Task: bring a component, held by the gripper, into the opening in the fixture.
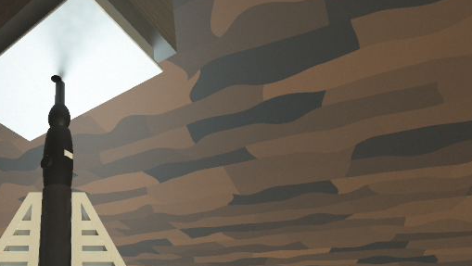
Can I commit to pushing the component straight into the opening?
Not yet. Tilt the component's rear end 6.7 degrees left, pivoting on its tip. Shift the component 2 mm left. Then push it straight in.
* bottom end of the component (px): [60, 83]
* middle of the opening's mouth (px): [56, 79]
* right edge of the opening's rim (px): [61, 80]
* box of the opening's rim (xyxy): [50, 75, 61, 82]
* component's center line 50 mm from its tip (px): [57, 193]
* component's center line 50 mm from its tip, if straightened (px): [39, 192]
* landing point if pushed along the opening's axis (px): [60, 80]
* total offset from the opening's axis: 2 mm
